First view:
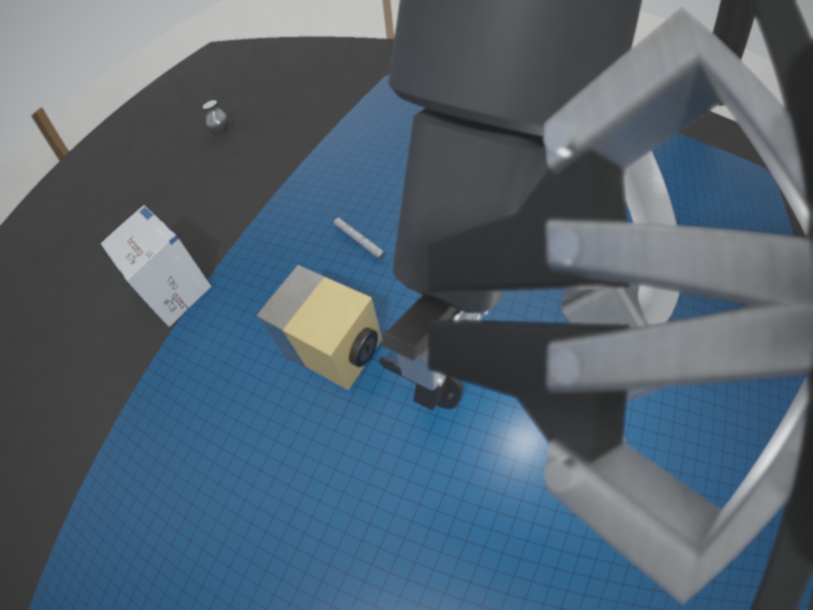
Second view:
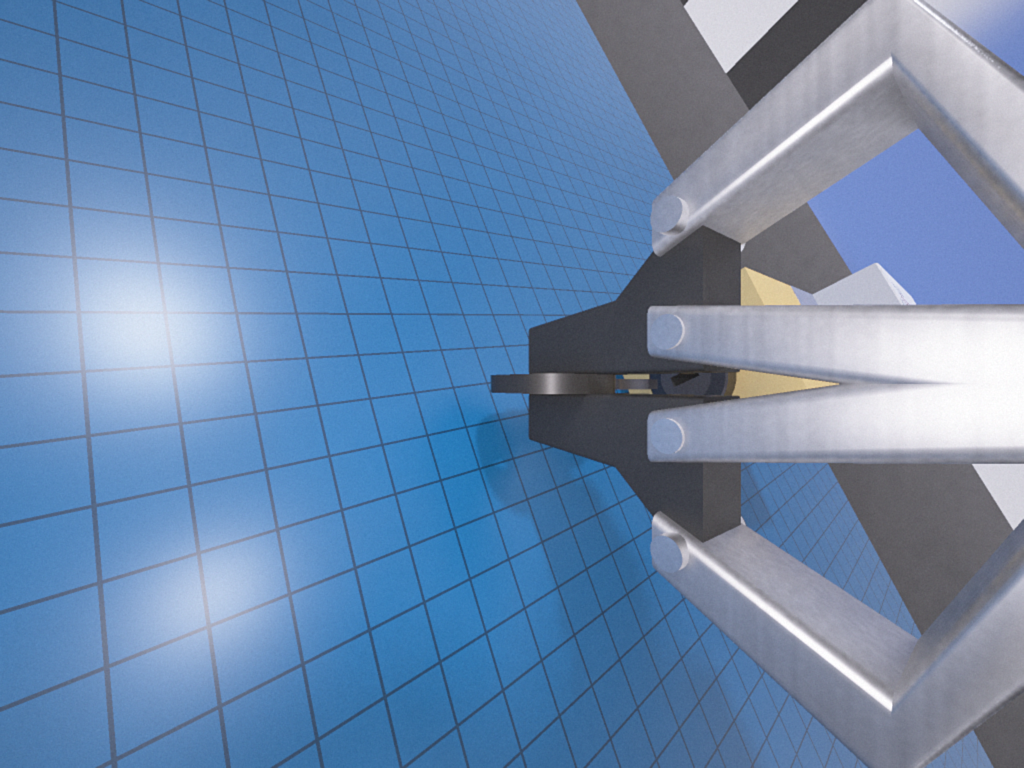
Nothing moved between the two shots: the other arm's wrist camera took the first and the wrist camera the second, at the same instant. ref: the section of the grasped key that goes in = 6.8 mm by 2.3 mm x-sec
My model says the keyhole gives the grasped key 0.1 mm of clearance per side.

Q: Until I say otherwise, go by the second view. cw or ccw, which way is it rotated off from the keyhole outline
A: cw
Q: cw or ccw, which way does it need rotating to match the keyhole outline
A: ccw
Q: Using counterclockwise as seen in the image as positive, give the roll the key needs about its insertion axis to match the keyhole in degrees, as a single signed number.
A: 23
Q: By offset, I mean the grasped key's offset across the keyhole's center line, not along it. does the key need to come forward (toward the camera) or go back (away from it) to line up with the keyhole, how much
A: forward, 4.2 mm
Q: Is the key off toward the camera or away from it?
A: away
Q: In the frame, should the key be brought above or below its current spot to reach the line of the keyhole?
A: Above
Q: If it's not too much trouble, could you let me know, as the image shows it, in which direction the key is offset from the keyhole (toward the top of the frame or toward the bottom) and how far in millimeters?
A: Toward the bottom of the frame, 1.9 mm
